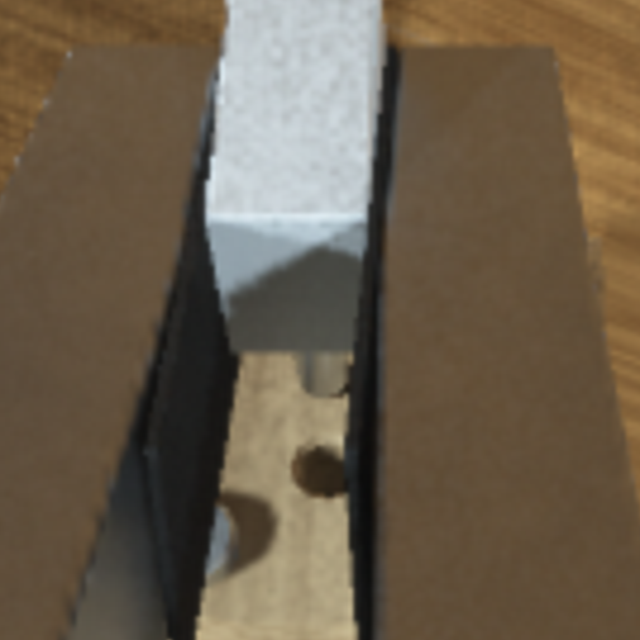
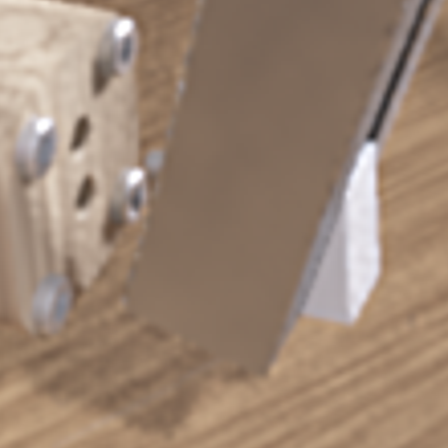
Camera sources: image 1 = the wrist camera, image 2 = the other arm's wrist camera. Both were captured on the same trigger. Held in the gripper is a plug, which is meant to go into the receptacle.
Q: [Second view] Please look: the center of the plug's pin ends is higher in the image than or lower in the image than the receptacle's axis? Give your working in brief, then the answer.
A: Tip at (153, 194), receptacle at (83, 167)
Gap along the axis ≈ 8.4 mm
Pushed straight in, it lands at (84, 179)
Its miss has a component of 11.5 px toward the bottom of the picture
Scale that way ≈ 9.19 px/mm
Offset = 11.5 / 9.19 = 1.3 mm
Answer: lower
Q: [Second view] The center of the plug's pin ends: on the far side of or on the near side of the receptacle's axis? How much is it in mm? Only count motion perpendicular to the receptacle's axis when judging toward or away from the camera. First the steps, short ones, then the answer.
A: The second view: tip at (153, 194), receptacle at (83, 167)
The first view: tip at (325, 325), receptacle at (333, 415)
Let g be the gap along the axis, d the offset away from the second view's camera, and s the offset downward in the second view
s ≈ 1.3 mm
In the second view it looks 8.1 mm out along the axis: 0.92 g + 0.39 d = 8.1
In the first view it looks 0.3 mm across the axis (right is positive): -0.66 d + 0.75 s = 0.3
Solving: g = 8.4 mm, d = 1.0 mm
Answer: 1.0 mm to the far side
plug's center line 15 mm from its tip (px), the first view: (307, 190)
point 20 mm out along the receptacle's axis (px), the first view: (309, 238)
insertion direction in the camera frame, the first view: [0.00, 0.60, 0.80]
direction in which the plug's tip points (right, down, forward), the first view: [0.00, 0.57, 0.82]
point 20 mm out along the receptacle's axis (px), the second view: (252, 203)
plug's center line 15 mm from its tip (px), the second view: (281, 218)
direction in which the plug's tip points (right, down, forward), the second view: [-0.93, -0.12, 0.35]
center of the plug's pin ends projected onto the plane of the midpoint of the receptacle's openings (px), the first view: (334, 396)
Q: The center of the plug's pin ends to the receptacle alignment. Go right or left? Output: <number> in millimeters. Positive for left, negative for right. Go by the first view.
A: 0.3
